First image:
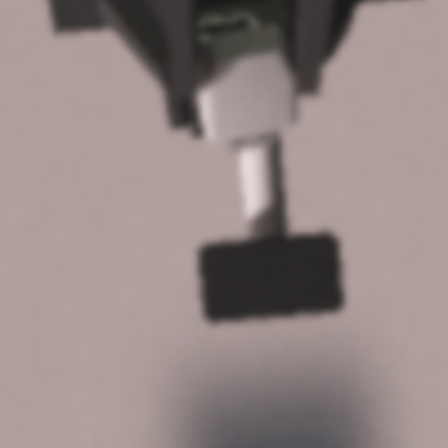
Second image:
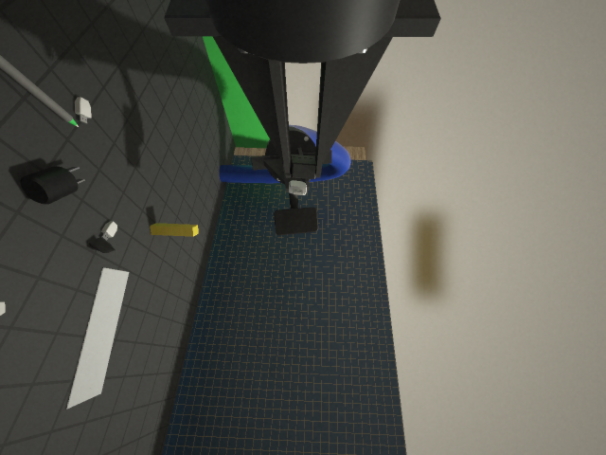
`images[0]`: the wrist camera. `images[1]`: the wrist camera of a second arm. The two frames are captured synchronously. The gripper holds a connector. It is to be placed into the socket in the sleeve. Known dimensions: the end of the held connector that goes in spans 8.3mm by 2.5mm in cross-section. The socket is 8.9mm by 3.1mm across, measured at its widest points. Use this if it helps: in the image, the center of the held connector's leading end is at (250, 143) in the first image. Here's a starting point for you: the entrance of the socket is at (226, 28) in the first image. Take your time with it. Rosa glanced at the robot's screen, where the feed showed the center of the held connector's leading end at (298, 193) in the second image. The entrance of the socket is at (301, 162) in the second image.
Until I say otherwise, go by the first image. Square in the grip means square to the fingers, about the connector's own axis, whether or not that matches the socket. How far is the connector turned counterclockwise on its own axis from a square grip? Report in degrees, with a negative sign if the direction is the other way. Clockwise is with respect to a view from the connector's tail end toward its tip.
12.2

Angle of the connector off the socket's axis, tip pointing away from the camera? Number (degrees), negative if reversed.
0.2

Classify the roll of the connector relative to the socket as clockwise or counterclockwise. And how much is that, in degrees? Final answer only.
3.1 degrees counterclockwise

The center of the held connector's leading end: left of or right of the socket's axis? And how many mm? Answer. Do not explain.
3.3 mm right

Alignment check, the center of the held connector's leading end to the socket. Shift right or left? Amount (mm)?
3.3 mm left

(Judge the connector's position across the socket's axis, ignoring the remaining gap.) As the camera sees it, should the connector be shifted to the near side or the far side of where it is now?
the far side
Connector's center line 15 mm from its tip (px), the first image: (247, 84)
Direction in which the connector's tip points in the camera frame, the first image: [0.04, 0.39, 0.92]
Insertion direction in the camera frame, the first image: [0.02, 0.39, 0.92]
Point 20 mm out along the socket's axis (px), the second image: (299, 155)
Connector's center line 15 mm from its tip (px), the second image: (297, 187)
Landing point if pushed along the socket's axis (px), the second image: (298, 194)
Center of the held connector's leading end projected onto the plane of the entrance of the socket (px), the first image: (250, 151)

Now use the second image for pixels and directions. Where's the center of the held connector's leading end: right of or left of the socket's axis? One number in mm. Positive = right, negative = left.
-7.1

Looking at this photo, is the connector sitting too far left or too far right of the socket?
It's sitting too far left.
